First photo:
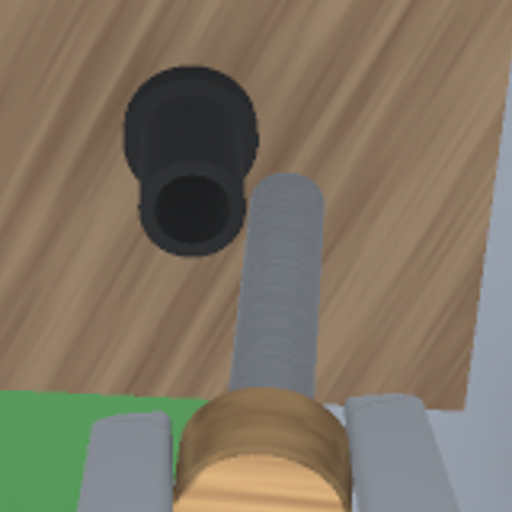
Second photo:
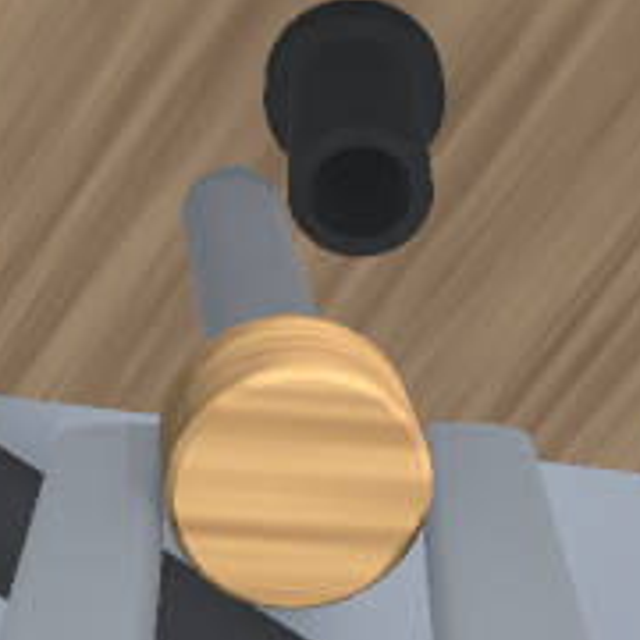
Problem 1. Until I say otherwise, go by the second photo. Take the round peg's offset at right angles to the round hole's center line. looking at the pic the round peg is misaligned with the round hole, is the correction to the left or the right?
to the right
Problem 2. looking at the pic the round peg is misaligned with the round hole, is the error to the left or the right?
to the left
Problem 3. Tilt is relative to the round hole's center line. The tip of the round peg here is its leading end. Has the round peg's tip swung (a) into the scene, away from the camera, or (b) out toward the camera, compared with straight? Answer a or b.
a
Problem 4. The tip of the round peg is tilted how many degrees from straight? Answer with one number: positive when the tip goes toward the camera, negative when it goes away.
-7°
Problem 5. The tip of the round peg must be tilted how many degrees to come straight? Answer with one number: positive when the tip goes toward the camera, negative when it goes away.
+7°
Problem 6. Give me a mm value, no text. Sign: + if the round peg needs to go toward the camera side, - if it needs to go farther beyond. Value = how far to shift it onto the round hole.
0.8
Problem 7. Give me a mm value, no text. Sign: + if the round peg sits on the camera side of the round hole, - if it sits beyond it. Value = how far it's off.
-0.8
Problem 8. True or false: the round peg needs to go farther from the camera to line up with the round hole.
False
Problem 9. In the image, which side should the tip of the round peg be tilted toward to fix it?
Right
